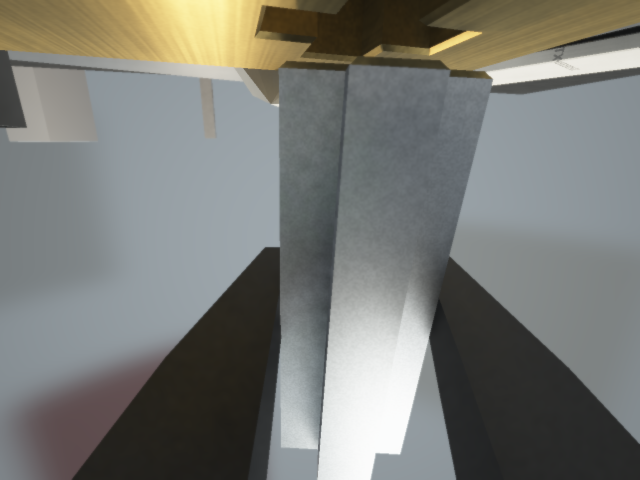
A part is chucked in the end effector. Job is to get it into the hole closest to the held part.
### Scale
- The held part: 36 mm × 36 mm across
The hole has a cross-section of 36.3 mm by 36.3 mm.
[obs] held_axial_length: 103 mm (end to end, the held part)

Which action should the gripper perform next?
Swing the part's tail end 3° right and 7° towards the camera, pivoting on its leading end. Roll it 16° clockwise, as seen from its tail end. Move the part 3.4 mm left. Then slide it straight in.
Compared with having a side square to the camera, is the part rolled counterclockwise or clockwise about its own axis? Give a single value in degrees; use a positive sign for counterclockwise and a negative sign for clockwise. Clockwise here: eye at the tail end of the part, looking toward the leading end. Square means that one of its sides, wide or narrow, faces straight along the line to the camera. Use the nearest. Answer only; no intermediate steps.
-8
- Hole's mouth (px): (363, 35)
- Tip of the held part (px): (380, 68)
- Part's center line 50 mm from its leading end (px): (355, 293)
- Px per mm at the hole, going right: 5.5
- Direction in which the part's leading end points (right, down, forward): [0.05, -0.91, -0.42]
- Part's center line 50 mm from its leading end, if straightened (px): (364, 307)
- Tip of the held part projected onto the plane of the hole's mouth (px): (382, 34)
